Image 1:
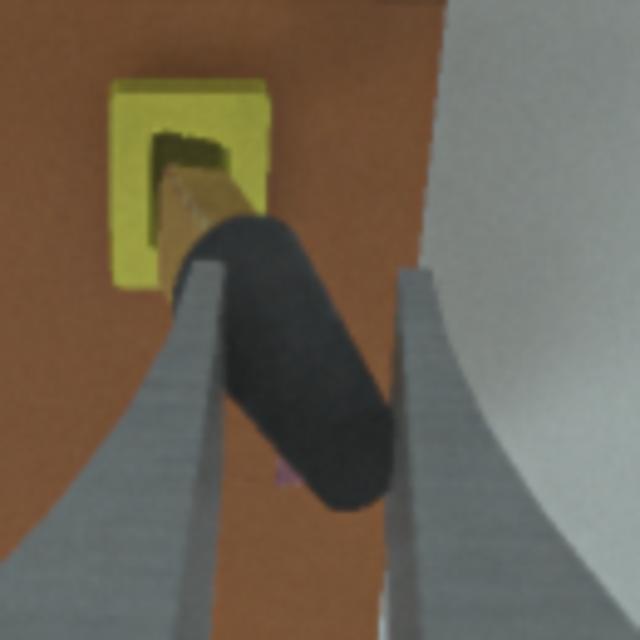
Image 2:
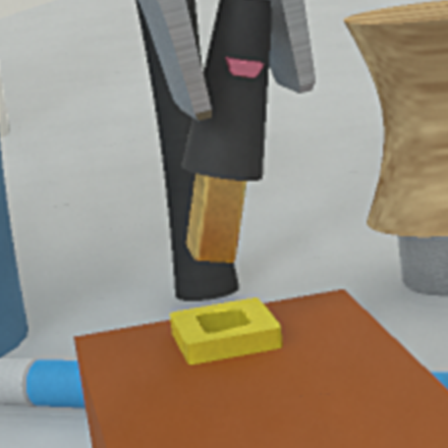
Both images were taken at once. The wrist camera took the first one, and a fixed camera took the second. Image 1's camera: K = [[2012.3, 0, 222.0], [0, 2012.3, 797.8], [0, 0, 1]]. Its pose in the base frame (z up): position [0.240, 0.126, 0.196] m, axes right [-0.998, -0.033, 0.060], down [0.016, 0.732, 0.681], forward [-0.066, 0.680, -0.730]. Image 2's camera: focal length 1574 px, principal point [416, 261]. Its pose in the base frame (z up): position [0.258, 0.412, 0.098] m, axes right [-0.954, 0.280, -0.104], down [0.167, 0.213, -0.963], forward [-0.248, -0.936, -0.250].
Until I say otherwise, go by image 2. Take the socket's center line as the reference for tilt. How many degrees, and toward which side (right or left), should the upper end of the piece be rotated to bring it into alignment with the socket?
15.6° to the left

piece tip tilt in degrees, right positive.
-15.6

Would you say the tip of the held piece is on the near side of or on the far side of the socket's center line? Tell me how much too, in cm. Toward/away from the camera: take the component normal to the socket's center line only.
0.20 cm to the far side

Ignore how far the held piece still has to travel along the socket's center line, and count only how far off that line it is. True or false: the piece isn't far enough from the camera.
False

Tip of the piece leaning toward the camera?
Yes

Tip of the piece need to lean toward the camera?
No
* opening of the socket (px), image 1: [189, 193]
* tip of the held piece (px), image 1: [192, 221]
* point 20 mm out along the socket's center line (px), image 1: [201, 314]
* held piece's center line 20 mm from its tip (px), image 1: [279, 347]
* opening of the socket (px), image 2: [223, 319]
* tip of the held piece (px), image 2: [211, 254]
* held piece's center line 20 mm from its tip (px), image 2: [231, 110]
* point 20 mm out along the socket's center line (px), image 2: [203, 177]
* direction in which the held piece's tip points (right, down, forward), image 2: [-0.16, 0.97, 0.18]
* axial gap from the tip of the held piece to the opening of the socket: 0.89 cm
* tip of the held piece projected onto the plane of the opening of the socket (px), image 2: [219, 316]
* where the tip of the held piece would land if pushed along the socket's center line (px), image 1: [187, 171]
